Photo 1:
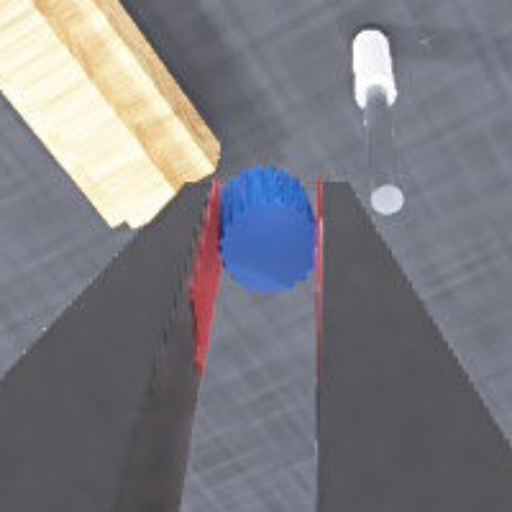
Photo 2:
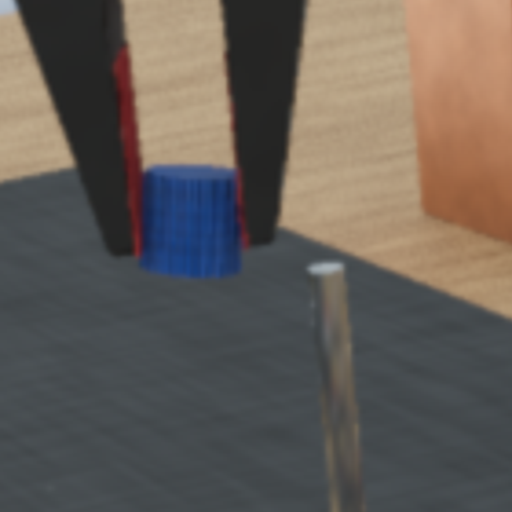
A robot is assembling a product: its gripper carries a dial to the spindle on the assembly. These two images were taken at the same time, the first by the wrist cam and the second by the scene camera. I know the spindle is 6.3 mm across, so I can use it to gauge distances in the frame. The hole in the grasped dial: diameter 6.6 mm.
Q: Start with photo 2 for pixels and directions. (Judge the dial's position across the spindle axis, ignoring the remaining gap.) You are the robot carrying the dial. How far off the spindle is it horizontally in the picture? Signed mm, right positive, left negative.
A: -24 mm
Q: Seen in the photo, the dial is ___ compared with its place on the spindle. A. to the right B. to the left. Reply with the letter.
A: B
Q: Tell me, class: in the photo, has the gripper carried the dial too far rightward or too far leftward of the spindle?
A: It has carried it too far leftward.
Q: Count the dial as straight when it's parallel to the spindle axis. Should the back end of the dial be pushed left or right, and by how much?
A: Left, 9°
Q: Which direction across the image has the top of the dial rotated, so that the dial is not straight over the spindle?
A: Right
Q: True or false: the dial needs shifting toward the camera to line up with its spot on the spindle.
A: True
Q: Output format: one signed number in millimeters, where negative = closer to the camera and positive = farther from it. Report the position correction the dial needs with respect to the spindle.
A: -1
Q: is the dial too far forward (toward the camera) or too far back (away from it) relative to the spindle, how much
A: too far back, 1 mm
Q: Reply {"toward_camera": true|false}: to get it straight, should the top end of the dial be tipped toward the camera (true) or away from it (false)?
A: {"toward_camera": true}
